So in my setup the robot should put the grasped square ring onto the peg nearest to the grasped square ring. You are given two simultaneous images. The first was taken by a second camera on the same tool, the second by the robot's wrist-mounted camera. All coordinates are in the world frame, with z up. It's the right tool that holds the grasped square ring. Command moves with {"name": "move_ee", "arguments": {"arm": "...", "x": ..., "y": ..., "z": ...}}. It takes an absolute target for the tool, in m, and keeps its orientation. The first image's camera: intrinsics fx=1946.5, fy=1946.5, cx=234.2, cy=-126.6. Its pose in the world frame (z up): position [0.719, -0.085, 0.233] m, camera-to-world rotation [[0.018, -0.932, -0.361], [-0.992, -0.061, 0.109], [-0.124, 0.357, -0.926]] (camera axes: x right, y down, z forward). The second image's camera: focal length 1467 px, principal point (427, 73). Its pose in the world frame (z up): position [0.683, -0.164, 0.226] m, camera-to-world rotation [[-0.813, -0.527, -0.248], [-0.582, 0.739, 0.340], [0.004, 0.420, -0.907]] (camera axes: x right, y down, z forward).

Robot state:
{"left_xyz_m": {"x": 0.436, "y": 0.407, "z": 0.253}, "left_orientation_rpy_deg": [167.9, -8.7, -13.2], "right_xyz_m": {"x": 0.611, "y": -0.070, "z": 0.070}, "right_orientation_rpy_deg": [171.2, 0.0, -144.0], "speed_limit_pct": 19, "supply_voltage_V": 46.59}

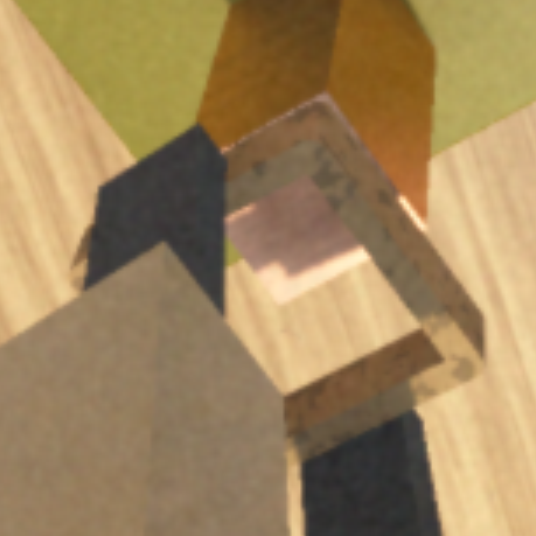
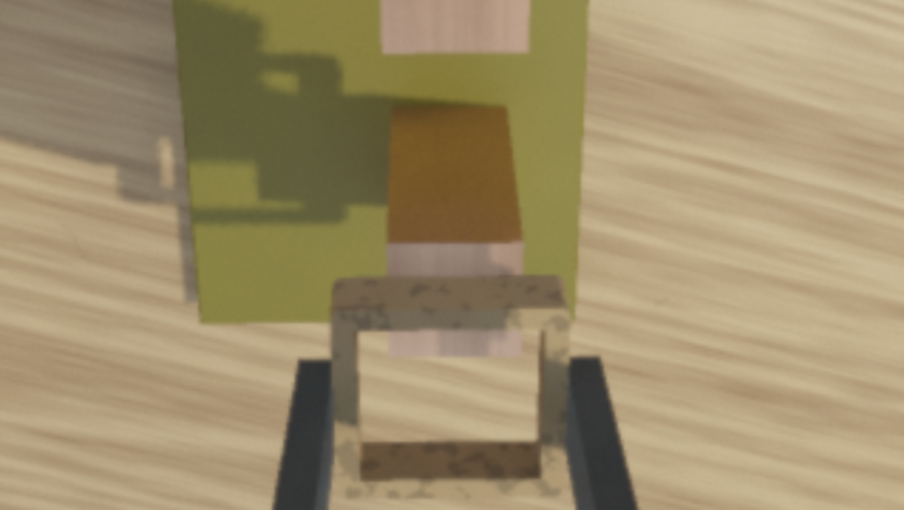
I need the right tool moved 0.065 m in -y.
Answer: {"name": "move_ee", "arguments": {"arm": "right", "x": 0.611, "y": -0.135, "z": 0.070}}
